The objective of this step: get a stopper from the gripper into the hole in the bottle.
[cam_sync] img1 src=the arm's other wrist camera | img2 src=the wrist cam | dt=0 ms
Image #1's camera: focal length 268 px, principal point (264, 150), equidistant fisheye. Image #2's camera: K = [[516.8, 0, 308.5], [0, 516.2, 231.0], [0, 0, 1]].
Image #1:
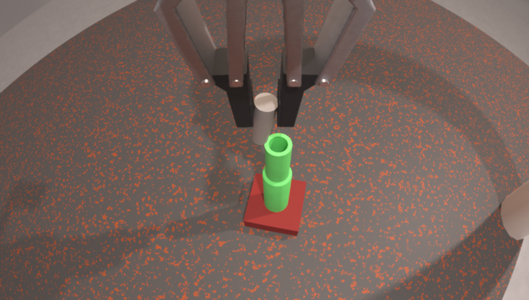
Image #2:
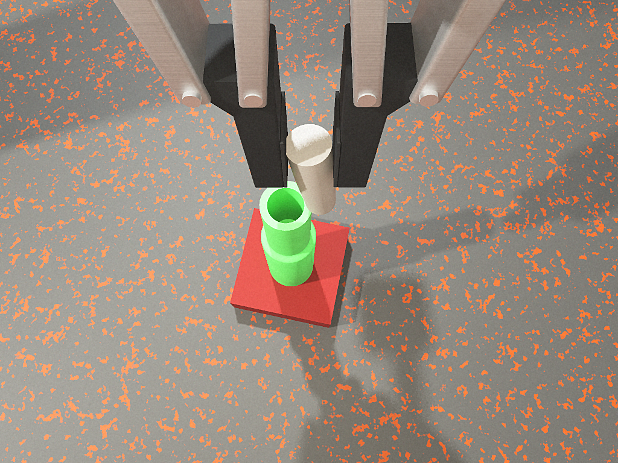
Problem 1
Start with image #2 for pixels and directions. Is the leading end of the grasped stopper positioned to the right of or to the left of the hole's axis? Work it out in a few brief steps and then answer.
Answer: Lower end at (320, 200), hole at (285, 205)
Gap along the axis ≈ 7.7 mm
Pushed straight in, it lands at (319, 207)
Its miss has a component of 34.2 px to the right
Scale that way ≈ 2.45 px/mm
Offset = 34.2 / 2.45 = 14.0 mm
Answer: Right

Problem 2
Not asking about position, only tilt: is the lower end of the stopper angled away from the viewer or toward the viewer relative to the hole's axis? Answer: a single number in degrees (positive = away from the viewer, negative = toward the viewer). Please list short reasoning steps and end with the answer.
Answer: Lower end at (320, 200)
30 mm back along its center line: (312, 165)
If it were straight, that would be at (323, 171)
The difference has a component of 6.7 px away from the viewer
At about 2.74 px/mm, that's 6.7 / 2.74 = 2.4 mm
Its top leans asin(2.4 / 30) = 5° that way, so its lower end points toward the viewer
Answer: -5

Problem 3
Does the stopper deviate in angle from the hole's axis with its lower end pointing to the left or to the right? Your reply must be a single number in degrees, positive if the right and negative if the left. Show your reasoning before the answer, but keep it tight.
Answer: Lower end at (320, 200)
30 mm back along its center line: (312, 165)
If it were straight, that would be at (323, 171)
The difference has a component of 11.1 px to the left
At about 2.95 px/mm, that's 11.1 / 2.95 = 3.8 mm
Its top leans asin(3.8 / 30) = 7° that way, so its lower end points to the right
Answer: +7
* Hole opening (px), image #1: (278, 144)
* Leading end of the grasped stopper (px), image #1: (260, 138)
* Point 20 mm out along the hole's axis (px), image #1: (278, 128)
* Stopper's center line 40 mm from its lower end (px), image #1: (265, 105)
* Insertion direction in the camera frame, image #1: [0.02, 0.54, 0.84]
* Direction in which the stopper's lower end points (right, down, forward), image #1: [-0.10, 0.47, 0.88]
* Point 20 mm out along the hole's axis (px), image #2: (284, 188)
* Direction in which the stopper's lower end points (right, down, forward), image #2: [0.11, 0.35, 0.93]
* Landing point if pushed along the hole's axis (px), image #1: (260, 143)
